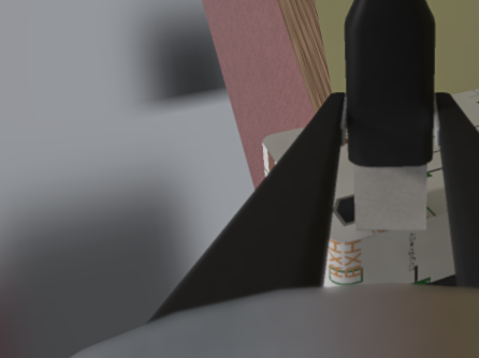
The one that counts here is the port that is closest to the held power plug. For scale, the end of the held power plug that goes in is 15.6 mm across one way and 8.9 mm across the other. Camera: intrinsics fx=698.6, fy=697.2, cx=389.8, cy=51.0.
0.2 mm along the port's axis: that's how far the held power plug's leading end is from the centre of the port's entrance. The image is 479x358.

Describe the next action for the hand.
Turn the held power plug 27 degrees counterclockwise, as seen from its rear end. Move the held power plug 0.48 cm left and 0.65 cm away from the camera. Then push it straight in.

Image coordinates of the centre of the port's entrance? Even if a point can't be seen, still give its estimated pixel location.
[369, 204]

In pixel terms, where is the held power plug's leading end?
[390, 219]

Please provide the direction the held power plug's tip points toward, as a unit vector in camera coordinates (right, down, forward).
[0.00, 0.93, 0.35]

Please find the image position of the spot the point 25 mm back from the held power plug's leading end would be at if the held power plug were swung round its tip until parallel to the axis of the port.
[390, 120]

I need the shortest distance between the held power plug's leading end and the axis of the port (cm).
0.81
